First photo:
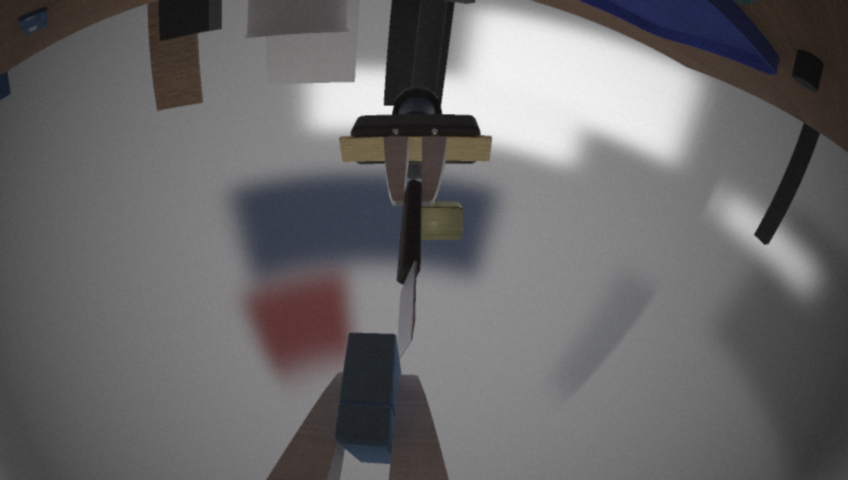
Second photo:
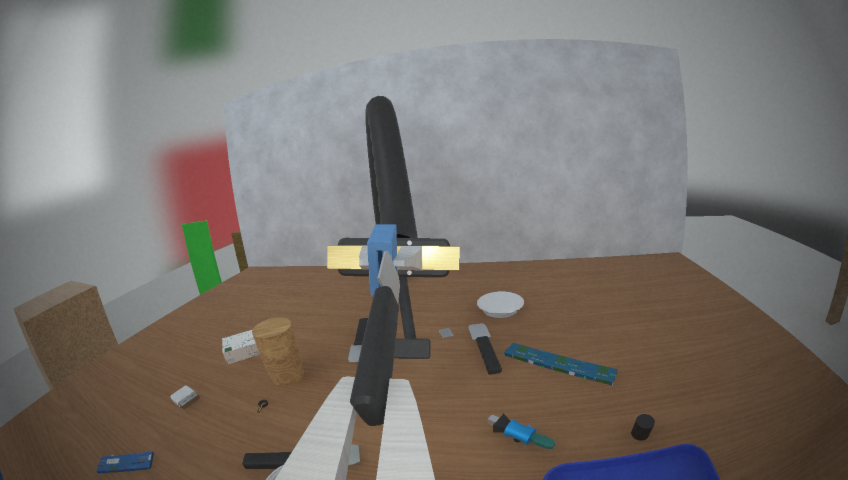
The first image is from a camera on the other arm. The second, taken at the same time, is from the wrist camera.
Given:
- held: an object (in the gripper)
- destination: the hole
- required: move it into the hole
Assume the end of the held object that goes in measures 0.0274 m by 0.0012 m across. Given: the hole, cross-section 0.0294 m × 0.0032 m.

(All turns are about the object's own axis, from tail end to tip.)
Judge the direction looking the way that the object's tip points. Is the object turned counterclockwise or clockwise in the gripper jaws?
counterclockwise

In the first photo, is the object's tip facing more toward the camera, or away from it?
toward

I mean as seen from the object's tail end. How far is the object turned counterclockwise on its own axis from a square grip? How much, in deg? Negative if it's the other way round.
18

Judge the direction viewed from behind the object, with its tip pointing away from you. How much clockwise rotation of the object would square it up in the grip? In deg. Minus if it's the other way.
18
